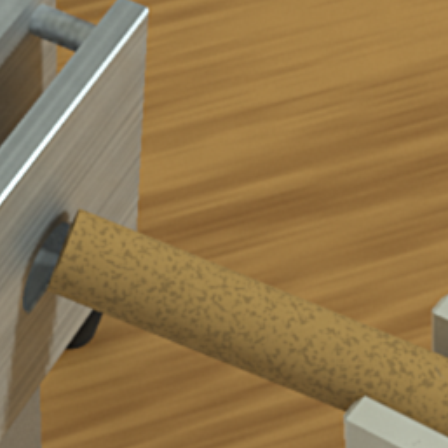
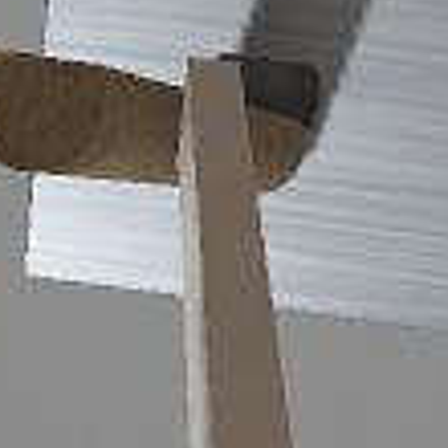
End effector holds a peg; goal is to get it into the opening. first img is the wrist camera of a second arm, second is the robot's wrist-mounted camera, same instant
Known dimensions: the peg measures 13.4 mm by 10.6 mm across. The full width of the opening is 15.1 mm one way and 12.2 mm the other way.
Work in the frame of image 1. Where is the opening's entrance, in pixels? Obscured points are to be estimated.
(48, 267)
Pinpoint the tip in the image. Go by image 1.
(62, 249)
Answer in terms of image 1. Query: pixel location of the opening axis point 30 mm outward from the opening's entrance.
(222, 348)
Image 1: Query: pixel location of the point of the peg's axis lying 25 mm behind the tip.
(215, 311)
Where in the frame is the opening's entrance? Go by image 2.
(263, 94)
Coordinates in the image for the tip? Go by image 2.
(255, 143)
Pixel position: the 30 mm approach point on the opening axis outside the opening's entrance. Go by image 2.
(244, 151)
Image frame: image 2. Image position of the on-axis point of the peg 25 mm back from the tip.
(198, 131)
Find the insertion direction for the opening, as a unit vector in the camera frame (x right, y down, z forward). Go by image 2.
[0.11, -0.21, 0.97]
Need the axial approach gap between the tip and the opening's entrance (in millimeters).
2
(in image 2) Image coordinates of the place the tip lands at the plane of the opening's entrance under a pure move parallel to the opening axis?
(257, 139)
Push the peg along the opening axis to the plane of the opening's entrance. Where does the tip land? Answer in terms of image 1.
(48, 242)
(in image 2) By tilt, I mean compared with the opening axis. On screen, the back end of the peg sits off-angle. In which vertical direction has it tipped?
Up
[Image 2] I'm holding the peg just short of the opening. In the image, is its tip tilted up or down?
Down
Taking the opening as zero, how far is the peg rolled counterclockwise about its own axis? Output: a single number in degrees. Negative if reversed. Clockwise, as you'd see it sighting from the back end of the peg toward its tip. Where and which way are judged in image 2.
0
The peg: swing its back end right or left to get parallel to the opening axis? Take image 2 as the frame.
right
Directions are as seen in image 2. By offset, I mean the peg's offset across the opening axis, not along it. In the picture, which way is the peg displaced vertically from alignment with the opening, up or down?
Down
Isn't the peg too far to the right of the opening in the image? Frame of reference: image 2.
No
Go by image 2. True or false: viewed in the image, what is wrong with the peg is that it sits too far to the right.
False
